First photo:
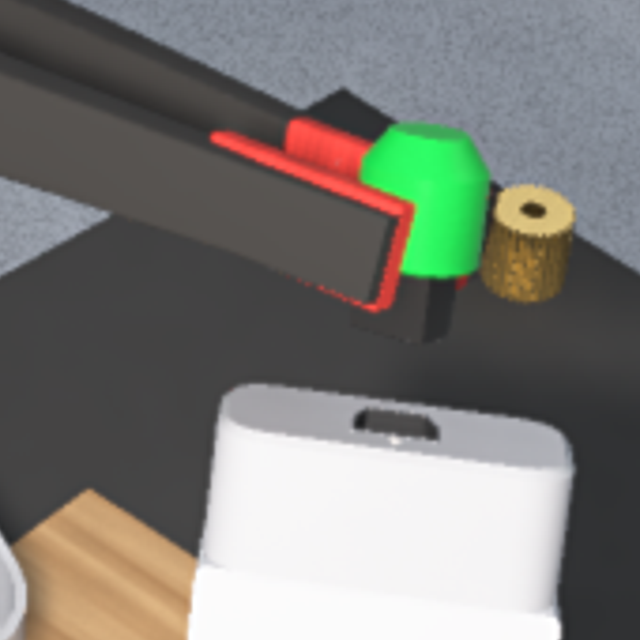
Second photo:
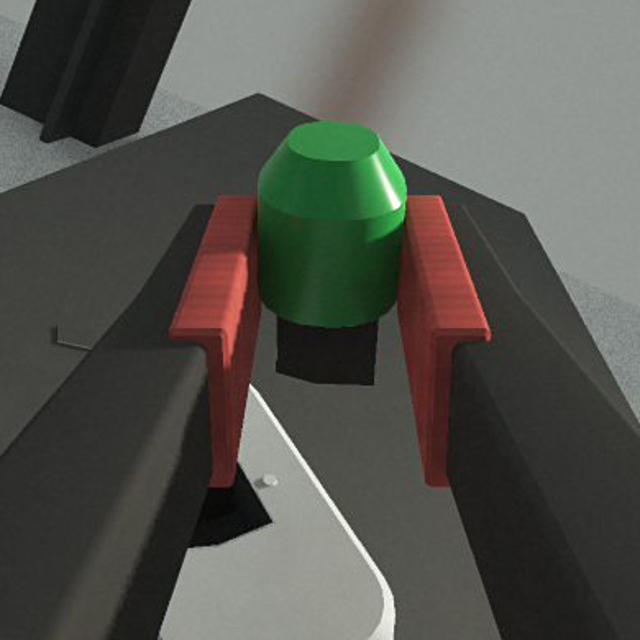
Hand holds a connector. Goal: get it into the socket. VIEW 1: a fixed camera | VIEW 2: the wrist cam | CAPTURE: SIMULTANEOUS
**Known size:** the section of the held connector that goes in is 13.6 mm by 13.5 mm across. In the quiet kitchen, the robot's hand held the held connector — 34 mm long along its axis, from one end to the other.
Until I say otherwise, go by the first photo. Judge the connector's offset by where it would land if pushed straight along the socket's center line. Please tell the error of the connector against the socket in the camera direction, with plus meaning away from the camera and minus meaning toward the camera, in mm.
-18.0 mm
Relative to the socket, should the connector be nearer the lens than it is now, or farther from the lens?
Farther
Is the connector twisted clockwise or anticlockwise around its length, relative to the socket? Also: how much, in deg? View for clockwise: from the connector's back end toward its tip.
29.2° clockwise
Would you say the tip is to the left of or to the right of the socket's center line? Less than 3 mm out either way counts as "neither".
neither
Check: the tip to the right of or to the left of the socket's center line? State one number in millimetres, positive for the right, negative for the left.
-0.5
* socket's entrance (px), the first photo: [396, 423]
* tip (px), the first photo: [405, 329]
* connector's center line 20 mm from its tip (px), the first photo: [420, 213]
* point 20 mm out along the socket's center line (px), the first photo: [410, 312]
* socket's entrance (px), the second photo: [209, 505]
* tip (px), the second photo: [324, 353]
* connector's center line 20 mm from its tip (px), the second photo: [329, 234]
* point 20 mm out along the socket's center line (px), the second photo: [205, 398]
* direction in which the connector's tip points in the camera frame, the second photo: [-0.04, 0.91, 0.40]
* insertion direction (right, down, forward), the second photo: [-0.04, 0.91, 0.40]
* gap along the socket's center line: 21.9 mm
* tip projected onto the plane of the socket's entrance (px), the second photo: [319, 467]
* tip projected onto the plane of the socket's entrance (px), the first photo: [389, 454]
